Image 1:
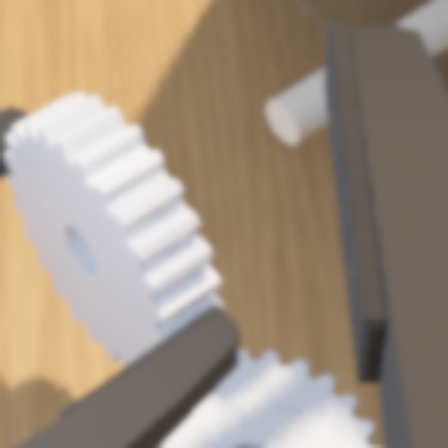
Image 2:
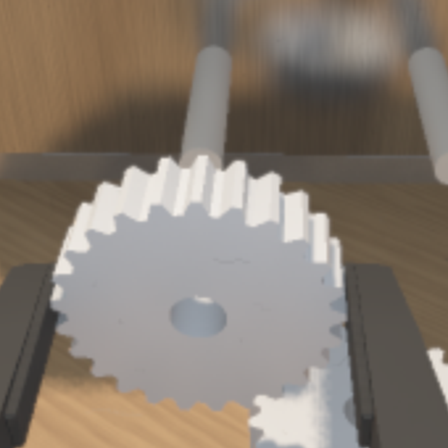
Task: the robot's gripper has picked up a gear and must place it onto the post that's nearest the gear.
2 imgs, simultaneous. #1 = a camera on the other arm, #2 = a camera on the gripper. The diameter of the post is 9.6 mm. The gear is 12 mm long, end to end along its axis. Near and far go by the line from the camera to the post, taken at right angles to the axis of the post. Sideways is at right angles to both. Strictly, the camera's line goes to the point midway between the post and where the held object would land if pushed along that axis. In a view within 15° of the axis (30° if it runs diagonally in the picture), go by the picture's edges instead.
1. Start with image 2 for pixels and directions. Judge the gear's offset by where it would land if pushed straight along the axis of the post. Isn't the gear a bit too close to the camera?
Yes
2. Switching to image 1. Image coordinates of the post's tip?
(282, 122)
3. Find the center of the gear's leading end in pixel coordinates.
(136, 217)
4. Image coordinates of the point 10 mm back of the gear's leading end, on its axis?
(91, 245)
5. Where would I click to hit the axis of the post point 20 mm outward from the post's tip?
(203, 171)
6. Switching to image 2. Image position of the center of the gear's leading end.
(204, 269)
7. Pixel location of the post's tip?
(200, 165)
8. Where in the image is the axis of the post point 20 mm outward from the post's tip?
(193, 222)
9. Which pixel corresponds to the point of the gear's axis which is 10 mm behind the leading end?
(199, 308)
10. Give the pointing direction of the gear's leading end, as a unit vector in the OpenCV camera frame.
[0.03, -0.60, 0.80]
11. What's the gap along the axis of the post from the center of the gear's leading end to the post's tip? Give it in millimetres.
39.2 mm
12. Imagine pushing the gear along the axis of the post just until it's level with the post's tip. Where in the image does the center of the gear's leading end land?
(217, 147)
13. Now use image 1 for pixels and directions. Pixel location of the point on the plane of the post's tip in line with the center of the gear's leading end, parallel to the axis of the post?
(296, 117)
